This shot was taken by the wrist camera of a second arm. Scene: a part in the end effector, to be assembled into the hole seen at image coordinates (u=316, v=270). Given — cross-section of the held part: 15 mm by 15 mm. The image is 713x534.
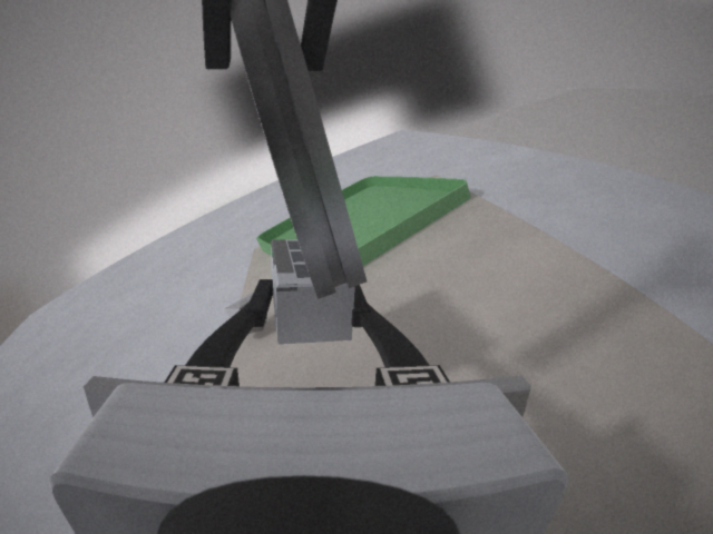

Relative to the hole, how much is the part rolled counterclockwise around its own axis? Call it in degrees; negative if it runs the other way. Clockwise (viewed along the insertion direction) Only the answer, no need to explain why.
0
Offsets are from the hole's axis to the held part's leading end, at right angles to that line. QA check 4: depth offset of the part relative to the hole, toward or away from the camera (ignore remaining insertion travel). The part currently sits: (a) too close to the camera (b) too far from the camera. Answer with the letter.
a
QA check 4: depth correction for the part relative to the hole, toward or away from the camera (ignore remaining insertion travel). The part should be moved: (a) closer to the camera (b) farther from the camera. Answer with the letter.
b
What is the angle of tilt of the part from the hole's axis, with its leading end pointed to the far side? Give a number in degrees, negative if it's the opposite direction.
3
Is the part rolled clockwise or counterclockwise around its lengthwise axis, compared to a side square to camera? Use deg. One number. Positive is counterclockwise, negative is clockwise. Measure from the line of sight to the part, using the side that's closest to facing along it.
5
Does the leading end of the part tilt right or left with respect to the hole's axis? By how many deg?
Right, 18 degrees
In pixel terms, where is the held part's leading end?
[337, 281]
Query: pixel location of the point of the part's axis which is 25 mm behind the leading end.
[313, 203]
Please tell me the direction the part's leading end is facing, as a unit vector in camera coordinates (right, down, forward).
[0.25, 0.89, 0.38]
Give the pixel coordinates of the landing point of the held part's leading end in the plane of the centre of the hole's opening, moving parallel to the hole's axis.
[336, 302]
